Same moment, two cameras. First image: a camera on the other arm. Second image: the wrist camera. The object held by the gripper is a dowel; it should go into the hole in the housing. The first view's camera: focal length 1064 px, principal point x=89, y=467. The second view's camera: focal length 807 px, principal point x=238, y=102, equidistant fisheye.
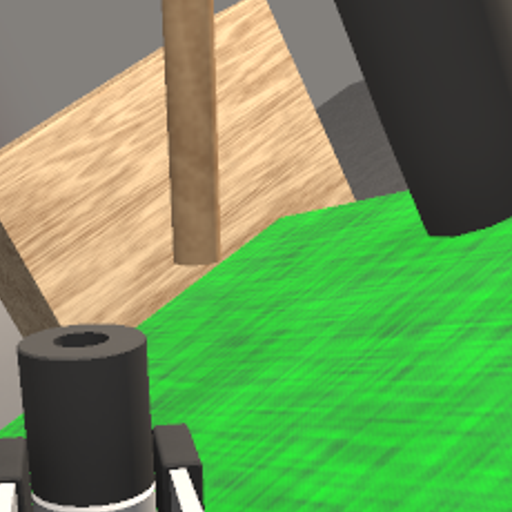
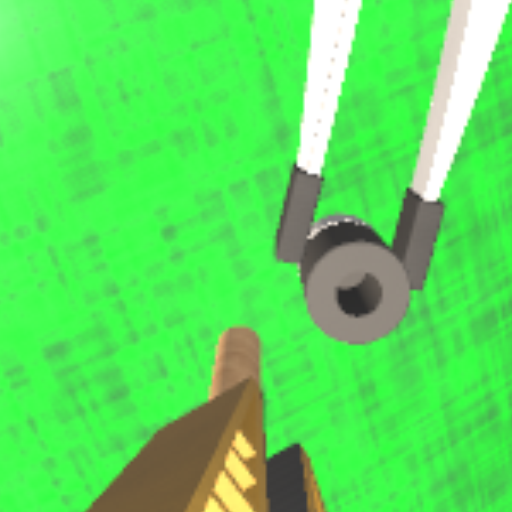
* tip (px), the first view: x=197, y=260
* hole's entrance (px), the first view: x=81, y=339
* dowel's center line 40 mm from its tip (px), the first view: x=188, y=19
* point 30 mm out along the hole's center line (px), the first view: x=66, y=158
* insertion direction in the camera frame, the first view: [0.08, 0.93, 0.37]
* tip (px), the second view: x=239, y=346
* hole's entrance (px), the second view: x=358, y=294
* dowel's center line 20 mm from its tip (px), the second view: x=236, y=380
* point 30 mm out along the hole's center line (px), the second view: x=380, y=336
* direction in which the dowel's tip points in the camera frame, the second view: [0.02, -0.01, 1.00]
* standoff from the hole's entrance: 9 mm
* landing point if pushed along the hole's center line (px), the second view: x=240, y=332
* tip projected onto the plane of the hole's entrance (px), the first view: x=199, y=310
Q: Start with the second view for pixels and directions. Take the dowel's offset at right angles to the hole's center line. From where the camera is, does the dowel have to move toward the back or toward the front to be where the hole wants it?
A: front
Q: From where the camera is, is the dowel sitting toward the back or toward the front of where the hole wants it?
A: back
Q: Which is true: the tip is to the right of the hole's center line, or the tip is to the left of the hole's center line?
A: left
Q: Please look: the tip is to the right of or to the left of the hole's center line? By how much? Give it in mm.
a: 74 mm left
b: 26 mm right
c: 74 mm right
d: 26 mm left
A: d
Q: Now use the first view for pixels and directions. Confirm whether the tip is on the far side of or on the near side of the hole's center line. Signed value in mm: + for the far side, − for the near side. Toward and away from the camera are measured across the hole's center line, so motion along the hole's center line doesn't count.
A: +15
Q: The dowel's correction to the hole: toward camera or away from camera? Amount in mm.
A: Toward camera, 15 mm.
